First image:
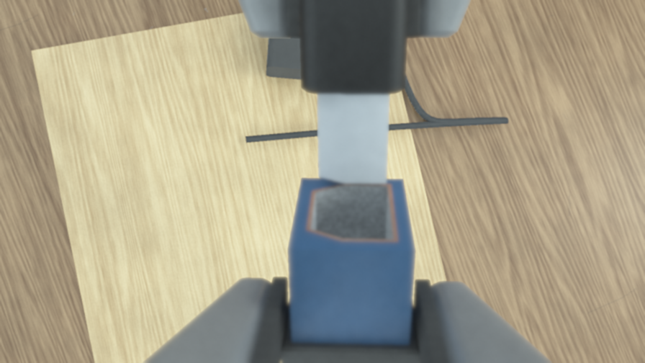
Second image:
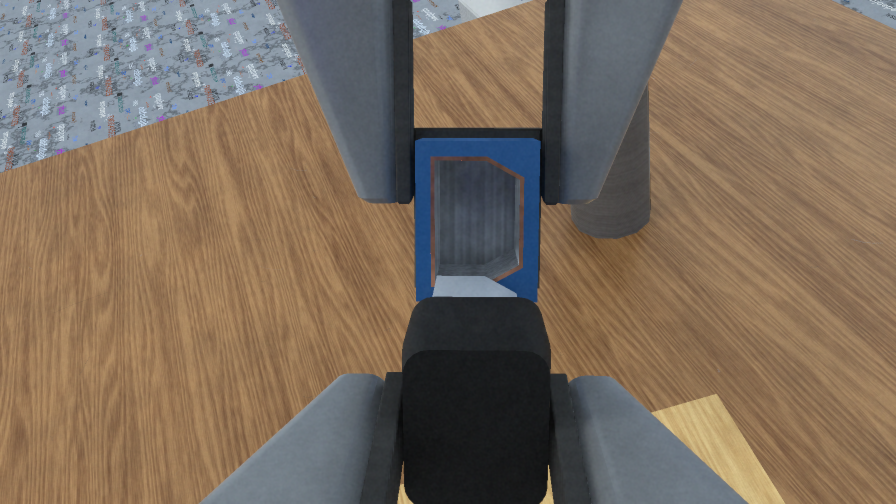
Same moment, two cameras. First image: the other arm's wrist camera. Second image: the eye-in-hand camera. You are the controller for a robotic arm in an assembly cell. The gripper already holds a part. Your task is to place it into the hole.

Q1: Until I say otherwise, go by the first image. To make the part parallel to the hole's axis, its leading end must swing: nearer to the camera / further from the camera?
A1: further
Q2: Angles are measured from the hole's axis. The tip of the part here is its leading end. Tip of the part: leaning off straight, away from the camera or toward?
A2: Toward
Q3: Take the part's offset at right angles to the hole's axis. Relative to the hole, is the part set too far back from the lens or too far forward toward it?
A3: Too far back from the lens, 16 mm.
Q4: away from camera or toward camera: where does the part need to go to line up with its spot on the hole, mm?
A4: toward camera, 16 mm
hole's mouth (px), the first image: [351, 210]
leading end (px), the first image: [352, 165]
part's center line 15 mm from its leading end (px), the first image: [352, 81]
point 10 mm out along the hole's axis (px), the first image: [352, 149]
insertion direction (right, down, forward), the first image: [0.01, 0.90, 0.44]
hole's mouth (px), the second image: [477, 222]
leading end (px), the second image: [476, 332]
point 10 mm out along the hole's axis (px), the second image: [476, 232]
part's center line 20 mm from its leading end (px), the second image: [476, 383]
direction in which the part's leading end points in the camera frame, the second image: [0.03, -0.21, 0.98]
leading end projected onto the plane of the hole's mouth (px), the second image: [476, 331]
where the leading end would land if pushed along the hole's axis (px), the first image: [352, 168]
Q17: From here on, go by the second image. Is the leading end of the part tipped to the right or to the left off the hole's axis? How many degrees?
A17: 0 degrees
